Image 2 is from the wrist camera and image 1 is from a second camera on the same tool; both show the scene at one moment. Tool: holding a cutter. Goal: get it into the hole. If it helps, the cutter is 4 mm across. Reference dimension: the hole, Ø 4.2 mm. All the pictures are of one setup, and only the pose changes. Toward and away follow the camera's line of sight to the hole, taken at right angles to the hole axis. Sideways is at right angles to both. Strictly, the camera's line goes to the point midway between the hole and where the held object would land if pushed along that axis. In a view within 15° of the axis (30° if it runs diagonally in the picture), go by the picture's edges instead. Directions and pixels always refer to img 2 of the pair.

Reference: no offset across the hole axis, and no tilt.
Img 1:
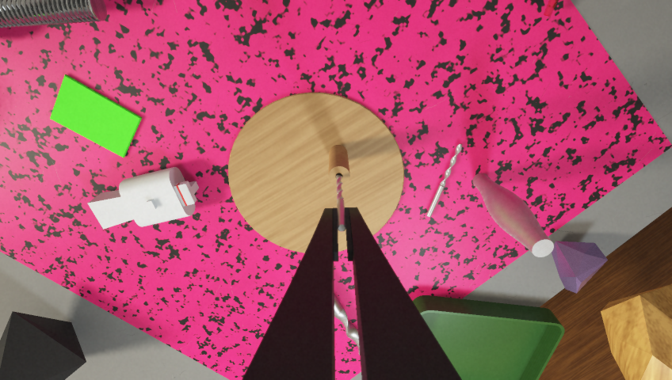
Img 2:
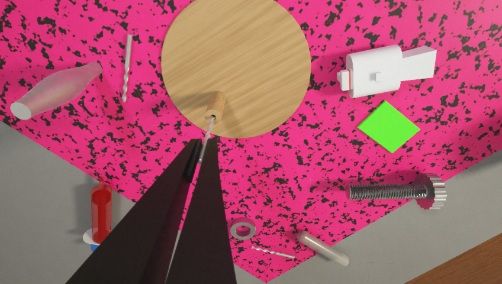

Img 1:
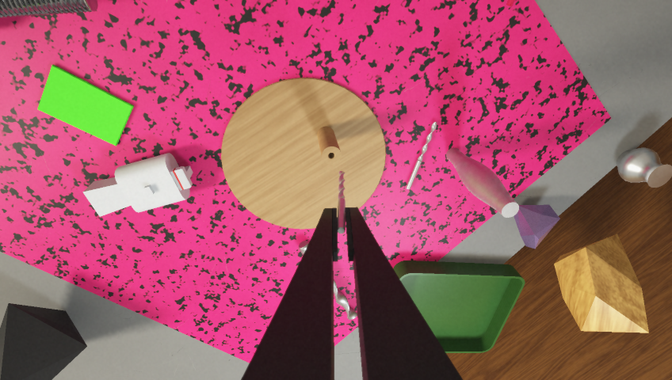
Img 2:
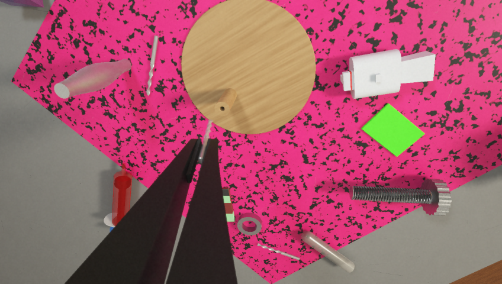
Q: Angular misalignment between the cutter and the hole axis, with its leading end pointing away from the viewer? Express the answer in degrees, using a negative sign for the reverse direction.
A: 4
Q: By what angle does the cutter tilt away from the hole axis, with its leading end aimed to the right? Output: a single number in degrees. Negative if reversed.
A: -7
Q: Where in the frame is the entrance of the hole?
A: [222, 109]
